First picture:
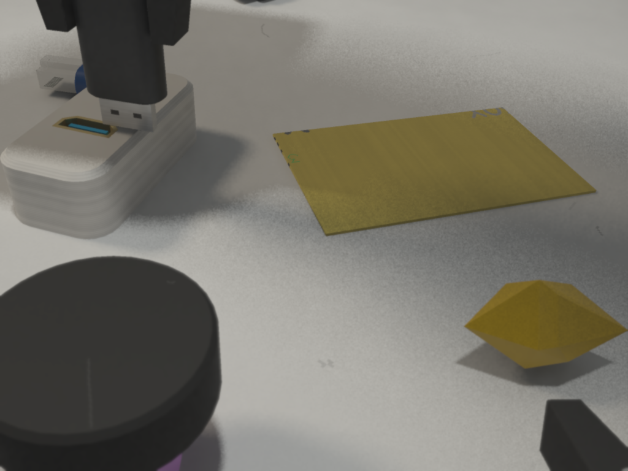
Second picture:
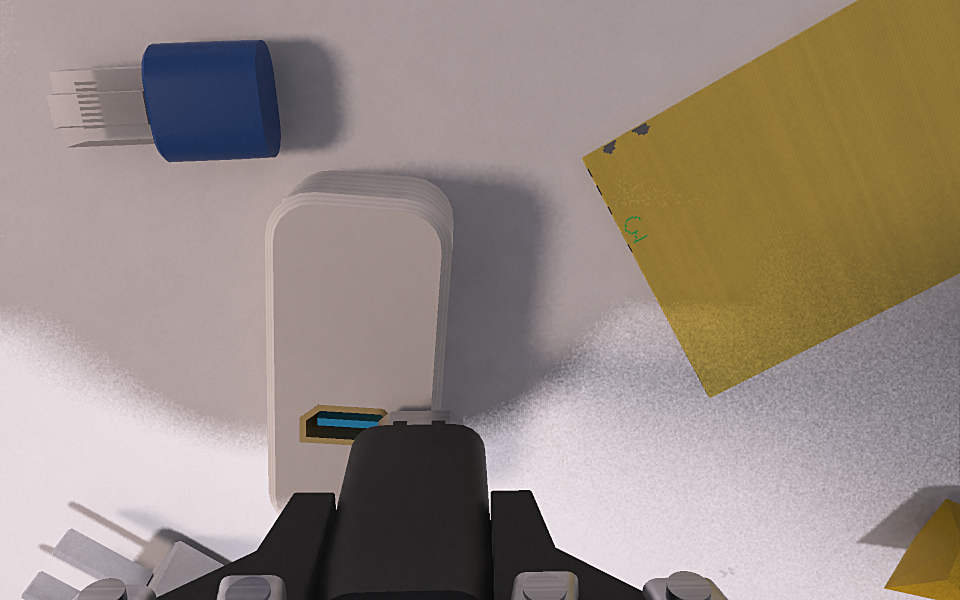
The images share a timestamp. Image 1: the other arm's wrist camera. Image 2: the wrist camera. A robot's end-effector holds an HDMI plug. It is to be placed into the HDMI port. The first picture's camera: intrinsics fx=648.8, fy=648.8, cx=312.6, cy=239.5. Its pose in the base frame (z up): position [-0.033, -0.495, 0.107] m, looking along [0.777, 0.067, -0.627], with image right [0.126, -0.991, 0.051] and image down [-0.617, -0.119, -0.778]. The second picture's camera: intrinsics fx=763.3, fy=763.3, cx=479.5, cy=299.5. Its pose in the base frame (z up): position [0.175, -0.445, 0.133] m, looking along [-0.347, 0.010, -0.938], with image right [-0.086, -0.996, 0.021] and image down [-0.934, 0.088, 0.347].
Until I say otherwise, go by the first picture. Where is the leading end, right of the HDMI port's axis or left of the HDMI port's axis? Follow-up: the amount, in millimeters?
11.1 mm right

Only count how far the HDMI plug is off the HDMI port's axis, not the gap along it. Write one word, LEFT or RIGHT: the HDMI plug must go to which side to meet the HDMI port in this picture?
LEFT

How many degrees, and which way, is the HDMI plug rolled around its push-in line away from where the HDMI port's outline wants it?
5° counterclockwise.

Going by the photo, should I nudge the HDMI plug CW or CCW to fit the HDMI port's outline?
Nudge it 5° CW.

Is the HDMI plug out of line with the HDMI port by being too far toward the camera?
Yes

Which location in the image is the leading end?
(131, 124)

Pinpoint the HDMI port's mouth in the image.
(87, 125)

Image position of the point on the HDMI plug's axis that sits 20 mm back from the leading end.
(122, 52)

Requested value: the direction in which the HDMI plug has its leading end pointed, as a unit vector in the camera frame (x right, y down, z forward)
[-0.06, 0.78, 0.63]

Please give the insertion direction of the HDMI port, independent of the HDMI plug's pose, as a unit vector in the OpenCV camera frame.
[-0.05, 0.78, 0.63]

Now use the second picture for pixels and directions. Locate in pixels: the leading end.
(420, 422)

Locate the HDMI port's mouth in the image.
(350, 426)

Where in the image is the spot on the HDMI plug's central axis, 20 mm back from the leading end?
(415, 492)

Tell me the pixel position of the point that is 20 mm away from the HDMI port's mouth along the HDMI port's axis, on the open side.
(330, 495)

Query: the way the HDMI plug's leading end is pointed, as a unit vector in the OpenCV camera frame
[-0.03, -0.35, 0.94]

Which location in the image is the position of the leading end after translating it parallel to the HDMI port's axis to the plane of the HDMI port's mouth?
(421, 417)

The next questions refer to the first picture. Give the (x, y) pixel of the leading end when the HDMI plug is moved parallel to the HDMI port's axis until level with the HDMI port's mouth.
(132, 129)

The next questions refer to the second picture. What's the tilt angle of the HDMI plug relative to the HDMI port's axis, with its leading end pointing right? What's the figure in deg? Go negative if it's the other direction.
-1
